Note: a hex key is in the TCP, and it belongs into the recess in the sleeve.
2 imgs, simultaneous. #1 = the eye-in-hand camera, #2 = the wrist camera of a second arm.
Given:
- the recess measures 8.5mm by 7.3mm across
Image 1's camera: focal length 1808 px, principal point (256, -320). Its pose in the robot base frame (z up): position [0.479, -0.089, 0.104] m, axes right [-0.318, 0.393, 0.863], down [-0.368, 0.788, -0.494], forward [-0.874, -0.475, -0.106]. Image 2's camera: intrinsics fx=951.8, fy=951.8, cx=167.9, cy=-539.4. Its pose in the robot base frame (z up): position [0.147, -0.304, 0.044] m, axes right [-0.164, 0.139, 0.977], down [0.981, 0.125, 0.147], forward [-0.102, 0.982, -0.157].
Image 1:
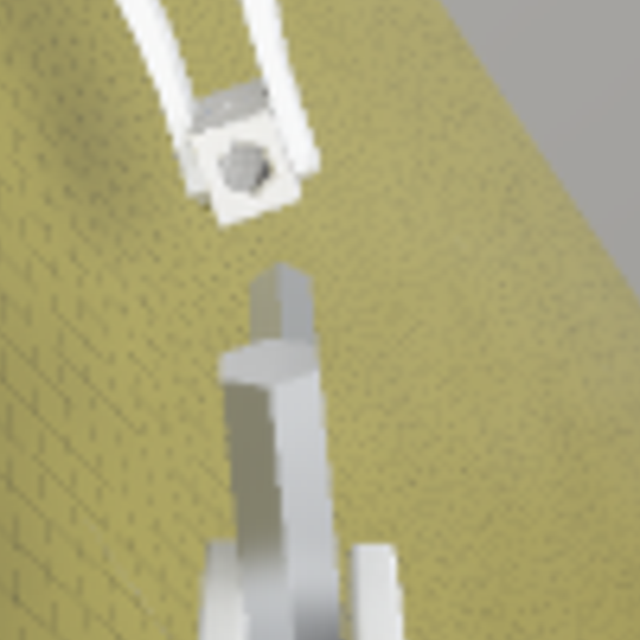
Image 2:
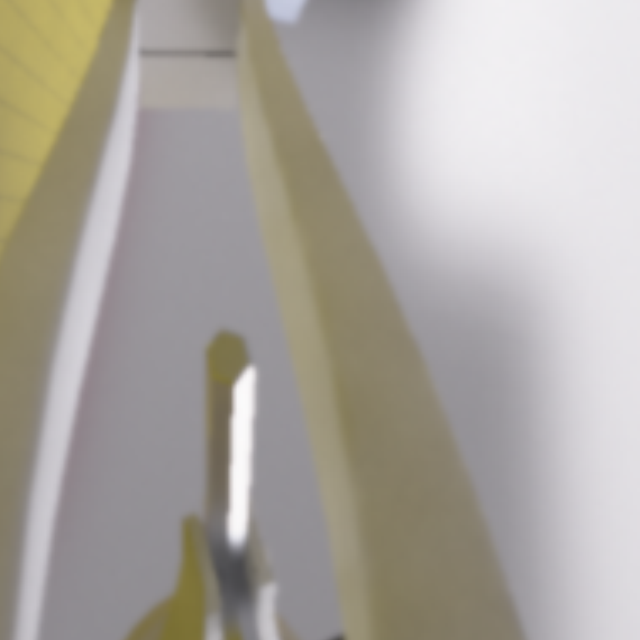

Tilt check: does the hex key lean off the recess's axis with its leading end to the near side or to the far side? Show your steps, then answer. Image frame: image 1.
If it were straight, the hex key would be seen about 20° from end-on
It's seen about 23° from end-on
Its tail end leans 23 - 20 = 3° to the far side, so its leading end points to the near side
=> Near side
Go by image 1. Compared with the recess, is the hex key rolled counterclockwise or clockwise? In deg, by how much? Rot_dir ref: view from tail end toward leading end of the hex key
Clockwise, 14°
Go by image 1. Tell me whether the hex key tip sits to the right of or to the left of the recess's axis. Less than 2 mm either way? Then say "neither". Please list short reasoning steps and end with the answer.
Leading end at (281, 294), recess at (244, 169)
Gap along the axis ≈ 66.0 mm
Pushed straight in, it lands at (284, 134)
Its miss has a component of 37.8 px right
Scale that way ≈ 6.68 px/mm
Offset = 37.8 / 6.68 = 5.7 mm
=> Right
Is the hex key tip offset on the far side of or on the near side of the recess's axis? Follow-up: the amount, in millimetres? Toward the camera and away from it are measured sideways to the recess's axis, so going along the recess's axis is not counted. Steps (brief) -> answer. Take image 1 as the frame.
Image 1: leading end at (281, 294), recess at (244, 169)
Image 2: leading end at (229, 355), recess at (187, 59)
Let g be the gap along the axis, d the offset away from image 1's camera, and s the offset to the right in image 1
s ≈ 5.7 mm
In image 1 it looks 13.1 mm out along the axis: 0.28 g + 0.96 d - 0.03 s = 13.1
In image 2 it looks 41.1 mm out along the axis: 0.59 g - 0.74 d - 0.32 s = 41.1
Solving: g = 66.0 mm, d = -5.4 mm
=> Near side, 5.4 mm
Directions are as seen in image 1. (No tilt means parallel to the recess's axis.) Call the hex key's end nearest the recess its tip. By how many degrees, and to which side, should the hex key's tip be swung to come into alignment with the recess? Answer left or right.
2 degrees, right
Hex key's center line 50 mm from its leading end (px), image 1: (293, 530)
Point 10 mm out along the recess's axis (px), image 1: (242, 190)
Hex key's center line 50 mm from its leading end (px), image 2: (225, 493)
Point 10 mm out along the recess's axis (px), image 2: (186, 106)
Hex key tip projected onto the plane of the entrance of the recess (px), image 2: (240, 81)
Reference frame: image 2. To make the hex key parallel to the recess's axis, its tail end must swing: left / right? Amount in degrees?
Left, 1°
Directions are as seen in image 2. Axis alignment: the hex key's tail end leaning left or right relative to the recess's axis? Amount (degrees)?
Right, 1°
